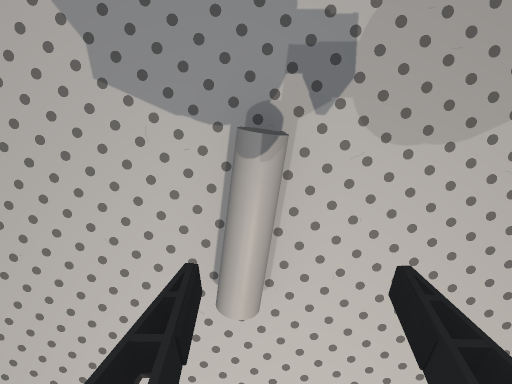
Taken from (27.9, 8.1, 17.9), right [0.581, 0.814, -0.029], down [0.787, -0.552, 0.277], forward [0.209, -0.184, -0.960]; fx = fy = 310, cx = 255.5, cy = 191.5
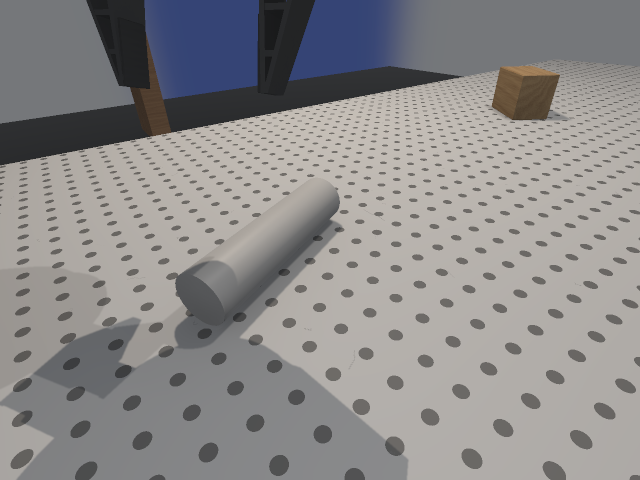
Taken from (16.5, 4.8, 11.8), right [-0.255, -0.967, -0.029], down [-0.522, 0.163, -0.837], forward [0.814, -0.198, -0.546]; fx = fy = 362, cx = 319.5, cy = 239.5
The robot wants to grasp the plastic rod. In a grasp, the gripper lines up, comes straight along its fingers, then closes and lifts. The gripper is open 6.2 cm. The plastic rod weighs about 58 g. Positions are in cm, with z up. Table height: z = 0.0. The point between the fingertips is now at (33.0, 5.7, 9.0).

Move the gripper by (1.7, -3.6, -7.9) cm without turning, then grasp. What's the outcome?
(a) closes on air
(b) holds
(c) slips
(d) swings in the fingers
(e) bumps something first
b

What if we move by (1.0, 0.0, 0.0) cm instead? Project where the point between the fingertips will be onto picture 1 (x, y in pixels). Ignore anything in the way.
(312, 301)

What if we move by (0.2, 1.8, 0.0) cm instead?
(346, 254)

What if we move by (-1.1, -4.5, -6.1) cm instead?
(203, 244)
